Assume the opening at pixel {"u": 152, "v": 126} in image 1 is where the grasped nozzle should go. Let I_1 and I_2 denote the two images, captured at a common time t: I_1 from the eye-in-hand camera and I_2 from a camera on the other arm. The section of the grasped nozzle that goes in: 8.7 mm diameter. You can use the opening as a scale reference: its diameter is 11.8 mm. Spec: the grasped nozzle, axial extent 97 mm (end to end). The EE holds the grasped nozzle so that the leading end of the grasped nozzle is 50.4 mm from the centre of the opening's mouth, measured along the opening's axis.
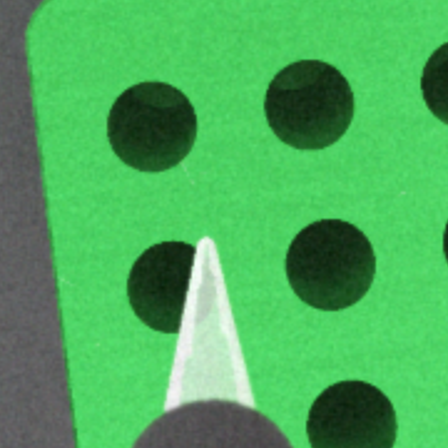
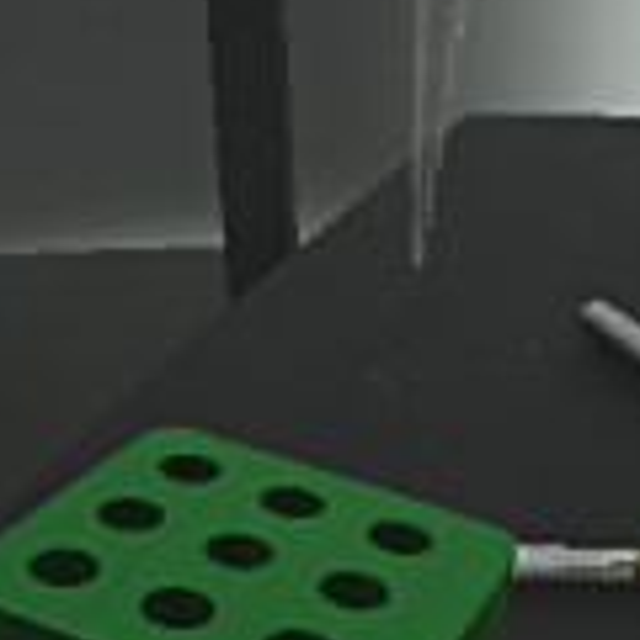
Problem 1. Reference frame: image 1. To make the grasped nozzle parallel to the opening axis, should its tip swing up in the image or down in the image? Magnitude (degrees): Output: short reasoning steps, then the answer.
Tip at x=206, y=246
30 mm back along its center line: x=208, y=368
If it were straight, that would be at x=205, y=336
The difference has a component of 32.3 px down in the image
At about 12.33 px/mm, that's 32.3 / 12.33 = 2.6 mm
Its back end leans asin(2.6 / 30) = 5° that way, so its tip points up in the image
=> Down, 5°
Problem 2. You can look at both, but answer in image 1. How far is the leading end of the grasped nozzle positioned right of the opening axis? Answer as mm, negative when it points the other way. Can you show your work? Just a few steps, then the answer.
Tip at x=206, y=246, opening at x=152, y=126
Gap along the axis ≈ 50.4 mm
Pushed straight in, it lands at x=207, y=149
Its miss has a component of 55.1 px right
Scale that way ≈ 7.73 px/mm
Offset = 55.1 / 7.73 = 7.1 mm
=> 7.1
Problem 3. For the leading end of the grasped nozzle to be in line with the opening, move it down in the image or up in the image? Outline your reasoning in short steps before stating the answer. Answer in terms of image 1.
Tip at x=206, y=246, opening at x=152, y=126
Gap along the axis ≈ 50.4 mm
Pushed straight in, it lands at x=207, y=149
Its miss has a component of 23.4 px down in the image
Scale that way ≈ 7.83 px/mm
Offset = 23.4 / 7.83 = 3.0 mm
=> Up
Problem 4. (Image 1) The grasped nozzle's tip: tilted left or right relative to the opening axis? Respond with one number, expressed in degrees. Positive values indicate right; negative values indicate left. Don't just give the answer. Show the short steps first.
Tip at x=206, y=246
30 mm back along its center line: x=208, y=368
If it were straight, that would be at x=205, y=336
The difference has a component of 3.5 px right
At about 12.08 px/mm, that's 3.5 / 12.08 = 0.3 mm
Its back end leans asin(0.3 / 30) = 1° that way, so its tip points left
=> -1
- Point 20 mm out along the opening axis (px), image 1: x=146, y=157
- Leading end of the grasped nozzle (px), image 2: x=415, y=265
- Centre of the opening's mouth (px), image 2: x=400, y=537
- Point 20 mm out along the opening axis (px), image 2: x=419, y=434
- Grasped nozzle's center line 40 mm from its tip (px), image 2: x=441, y=6
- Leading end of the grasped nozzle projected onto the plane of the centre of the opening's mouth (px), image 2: x=364, y=546
